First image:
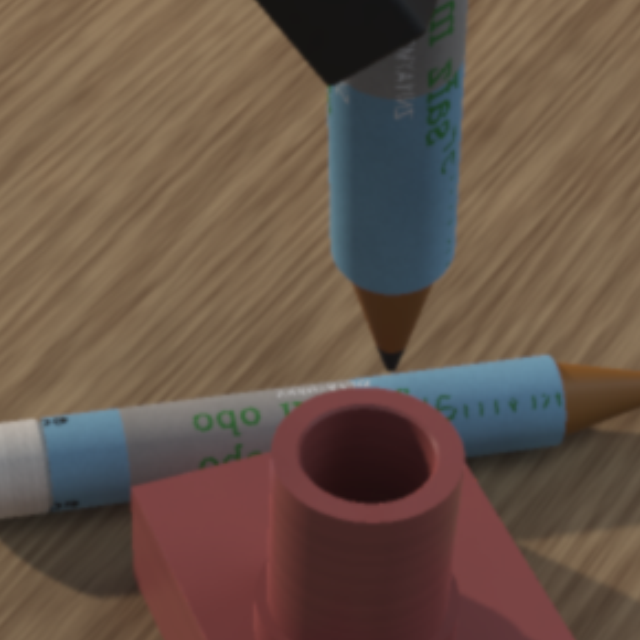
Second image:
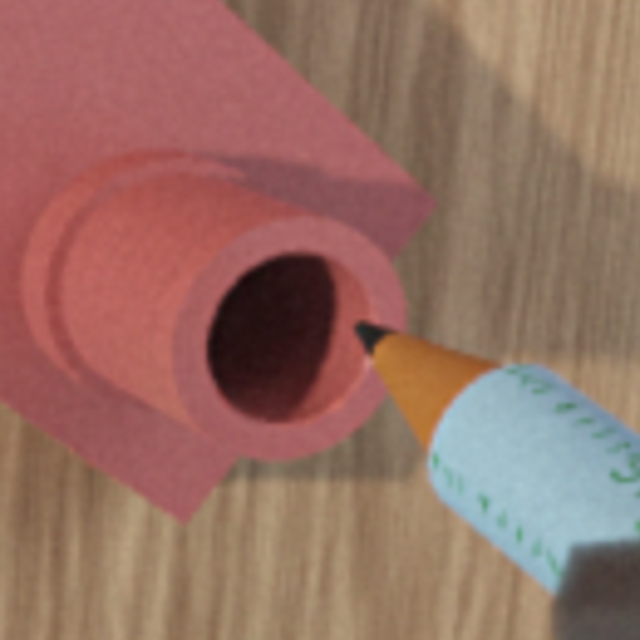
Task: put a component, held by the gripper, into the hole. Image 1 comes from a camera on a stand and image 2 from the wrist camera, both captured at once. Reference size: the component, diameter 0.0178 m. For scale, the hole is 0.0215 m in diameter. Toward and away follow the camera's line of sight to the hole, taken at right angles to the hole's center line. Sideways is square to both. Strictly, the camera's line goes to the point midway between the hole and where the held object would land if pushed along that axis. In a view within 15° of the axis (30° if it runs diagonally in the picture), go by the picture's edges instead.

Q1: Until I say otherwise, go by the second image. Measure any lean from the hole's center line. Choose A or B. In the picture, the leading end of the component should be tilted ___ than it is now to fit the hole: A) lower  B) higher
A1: A
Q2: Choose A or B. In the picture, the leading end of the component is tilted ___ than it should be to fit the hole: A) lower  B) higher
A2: B
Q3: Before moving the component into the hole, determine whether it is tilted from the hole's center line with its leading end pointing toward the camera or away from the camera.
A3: toward
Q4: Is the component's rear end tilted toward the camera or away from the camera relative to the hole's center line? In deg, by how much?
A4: away, 8°
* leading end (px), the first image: (391, 367)
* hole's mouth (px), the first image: (368, 452)
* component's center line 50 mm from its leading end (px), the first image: (394, 150)
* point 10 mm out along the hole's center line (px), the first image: (371, 406)
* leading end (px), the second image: (360, 327)
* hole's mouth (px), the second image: (294, 339)
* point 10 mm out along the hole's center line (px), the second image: (333, 358)
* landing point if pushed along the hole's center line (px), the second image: (301, 301)
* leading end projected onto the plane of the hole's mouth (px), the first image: (385, 436)
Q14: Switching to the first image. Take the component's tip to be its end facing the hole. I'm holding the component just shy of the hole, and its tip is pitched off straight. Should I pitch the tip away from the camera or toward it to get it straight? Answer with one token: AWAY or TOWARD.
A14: TOWARD
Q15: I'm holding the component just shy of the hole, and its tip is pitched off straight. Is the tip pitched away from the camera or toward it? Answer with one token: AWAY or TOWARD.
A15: AWAY
